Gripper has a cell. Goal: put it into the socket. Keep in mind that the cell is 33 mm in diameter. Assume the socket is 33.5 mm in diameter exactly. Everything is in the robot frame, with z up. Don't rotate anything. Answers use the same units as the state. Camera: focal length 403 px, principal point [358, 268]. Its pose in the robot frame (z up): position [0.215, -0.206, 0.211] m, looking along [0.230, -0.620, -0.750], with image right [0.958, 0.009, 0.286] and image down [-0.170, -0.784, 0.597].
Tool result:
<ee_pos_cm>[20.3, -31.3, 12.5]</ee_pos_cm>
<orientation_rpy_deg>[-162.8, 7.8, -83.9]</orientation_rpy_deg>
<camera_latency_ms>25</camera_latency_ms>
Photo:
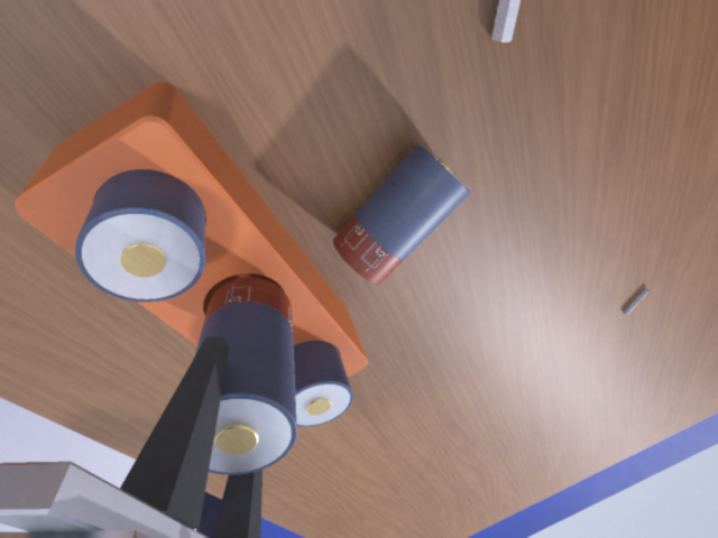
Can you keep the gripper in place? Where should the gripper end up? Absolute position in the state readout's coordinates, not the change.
[20.3, -31.3, 12.5]
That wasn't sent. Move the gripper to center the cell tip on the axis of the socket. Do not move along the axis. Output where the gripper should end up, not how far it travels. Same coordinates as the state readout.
[20.1, -31.3, 12.5]
